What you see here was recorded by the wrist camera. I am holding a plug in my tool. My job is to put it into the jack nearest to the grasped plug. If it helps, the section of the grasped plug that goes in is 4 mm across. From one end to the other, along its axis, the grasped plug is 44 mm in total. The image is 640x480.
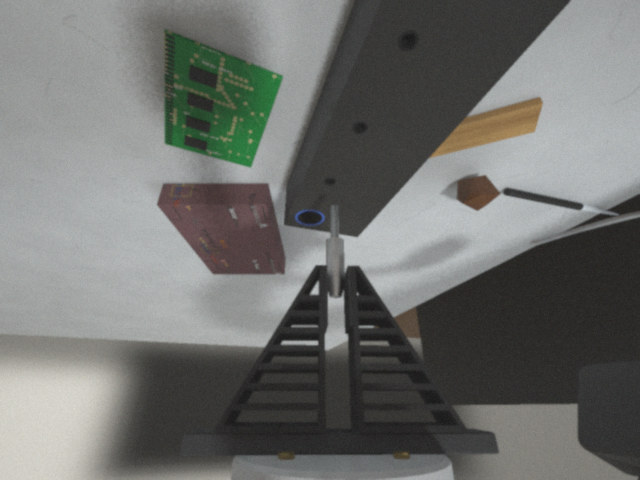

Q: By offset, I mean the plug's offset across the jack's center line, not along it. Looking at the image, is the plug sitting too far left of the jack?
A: No

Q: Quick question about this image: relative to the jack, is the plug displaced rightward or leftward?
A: It's displaced rightward.

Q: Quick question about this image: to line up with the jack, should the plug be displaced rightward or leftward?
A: It should be displaced leftward.

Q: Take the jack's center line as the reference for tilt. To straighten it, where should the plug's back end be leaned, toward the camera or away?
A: It should be leaned toward the camera.

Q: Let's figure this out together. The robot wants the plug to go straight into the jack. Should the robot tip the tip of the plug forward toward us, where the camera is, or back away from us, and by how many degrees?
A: Back away from us, 5 degrees.
